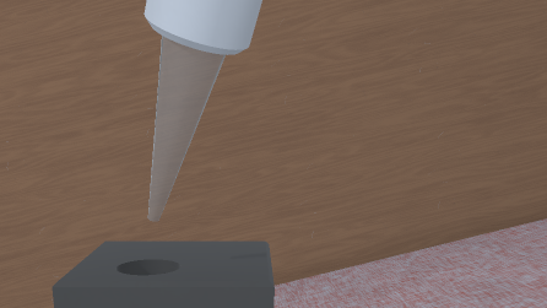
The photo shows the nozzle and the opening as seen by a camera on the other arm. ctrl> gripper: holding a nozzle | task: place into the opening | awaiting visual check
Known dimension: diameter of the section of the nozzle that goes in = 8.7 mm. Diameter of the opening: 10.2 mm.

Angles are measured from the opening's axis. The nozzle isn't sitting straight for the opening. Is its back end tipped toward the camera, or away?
Toward

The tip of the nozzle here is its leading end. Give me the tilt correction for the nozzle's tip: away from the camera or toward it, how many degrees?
Toward the camera, 21.6°

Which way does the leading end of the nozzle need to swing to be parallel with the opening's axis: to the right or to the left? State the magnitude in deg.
right, 13.3°

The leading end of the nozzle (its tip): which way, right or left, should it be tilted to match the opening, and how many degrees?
Right, 13.3°

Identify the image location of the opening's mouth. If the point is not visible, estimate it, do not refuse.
(148, 266)

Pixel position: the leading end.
(153, 218)

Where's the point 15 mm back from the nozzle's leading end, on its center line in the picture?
(174, 128)

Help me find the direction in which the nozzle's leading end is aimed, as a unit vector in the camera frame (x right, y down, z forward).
[-0.29, 0.79, 0.54]

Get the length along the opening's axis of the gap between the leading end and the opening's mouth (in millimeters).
8.1 mm

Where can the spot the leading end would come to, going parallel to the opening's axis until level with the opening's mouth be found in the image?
(155, 269)

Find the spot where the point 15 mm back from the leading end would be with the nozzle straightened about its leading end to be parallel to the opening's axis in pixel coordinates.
(149, 117)
